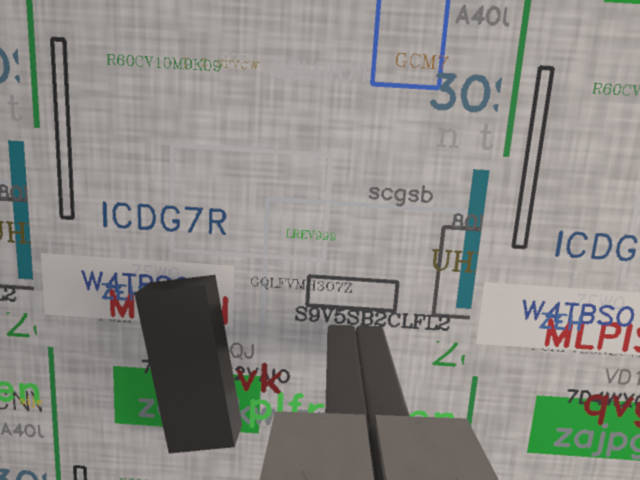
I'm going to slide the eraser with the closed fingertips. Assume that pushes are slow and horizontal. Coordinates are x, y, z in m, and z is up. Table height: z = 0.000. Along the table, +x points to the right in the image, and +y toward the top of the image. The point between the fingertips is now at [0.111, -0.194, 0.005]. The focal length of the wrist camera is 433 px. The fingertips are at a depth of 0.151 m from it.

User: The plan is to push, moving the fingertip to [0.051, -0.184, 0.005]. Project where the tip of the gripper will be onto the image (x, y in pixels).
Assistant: [183, 315]

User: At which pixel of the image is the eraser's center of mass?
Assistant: [192, 363]

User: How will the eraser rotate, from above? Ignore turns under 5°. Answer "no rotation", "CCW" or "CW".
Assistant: CCW
